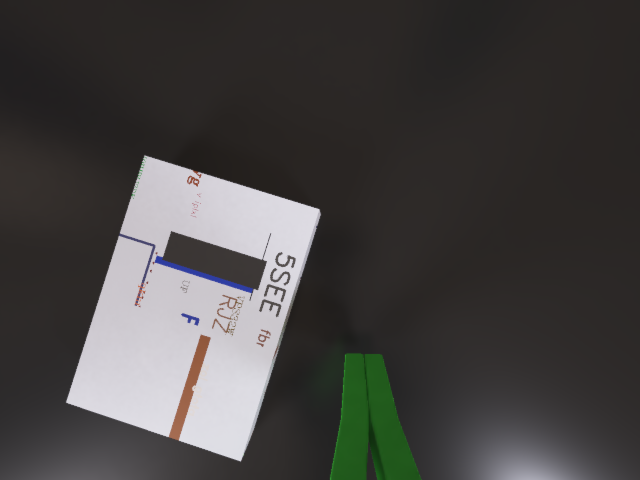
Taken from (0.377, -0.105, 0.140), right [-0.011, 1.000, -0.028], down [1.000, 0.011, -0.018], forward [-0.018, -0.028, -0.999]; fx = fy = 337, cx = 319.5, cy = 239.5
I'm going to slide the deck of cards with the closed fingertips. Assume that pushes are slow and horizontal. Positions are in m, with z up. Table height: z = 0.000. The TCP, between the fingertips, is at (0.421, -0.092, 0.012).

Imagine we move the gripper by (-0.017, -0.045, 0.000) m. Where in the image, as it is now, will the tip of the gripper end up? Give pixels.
(244, 318)

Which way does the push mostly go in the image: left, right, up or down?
left

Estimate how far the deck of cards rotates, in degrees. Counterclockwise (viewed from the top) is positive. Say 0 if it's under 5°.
0

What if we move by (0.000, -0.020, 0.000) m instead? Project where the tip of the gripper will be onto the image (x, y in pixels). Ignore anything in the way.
(310, 363)

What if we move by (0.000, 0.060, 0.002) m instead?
(528, 370)

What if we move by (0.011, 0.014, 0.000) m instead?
(399, 396)

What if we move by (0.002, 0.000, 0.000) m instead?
(362, 370)

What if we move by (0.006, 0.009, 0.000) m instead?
(388, 380)
